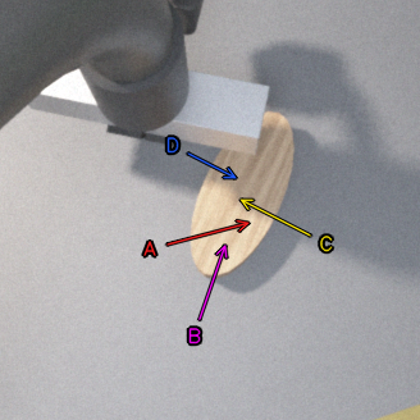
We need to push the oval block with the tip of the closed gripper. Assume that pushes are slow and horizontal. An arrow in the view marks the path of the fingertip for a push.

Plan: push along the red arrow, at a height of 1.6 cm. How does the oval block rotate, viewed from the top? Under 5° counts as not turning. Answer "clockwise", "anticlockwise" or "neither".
anticlockwise
